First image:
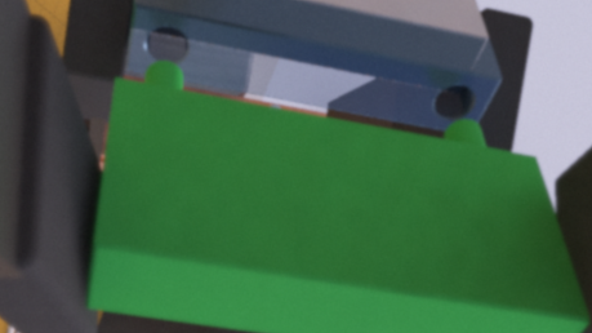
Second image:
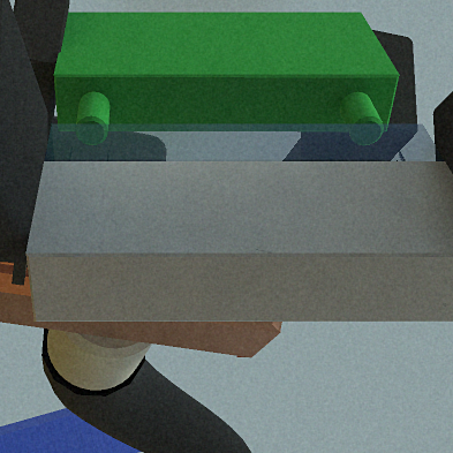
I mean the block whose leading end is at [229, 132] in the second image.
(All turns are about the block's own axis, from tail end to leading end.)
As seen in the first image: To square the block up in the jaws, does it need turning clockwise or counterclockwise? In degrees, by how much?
counterclockwise, 12 degrees
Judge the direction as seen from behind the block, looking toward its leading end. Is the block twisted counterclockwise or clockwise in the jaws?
clockwise
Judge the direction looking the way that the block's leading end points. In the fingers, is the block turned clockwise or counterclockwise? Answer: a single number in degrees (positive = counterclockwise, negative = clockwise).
-12
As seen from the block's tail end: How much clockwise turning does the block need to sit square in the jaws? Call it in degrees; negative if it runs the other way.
-12
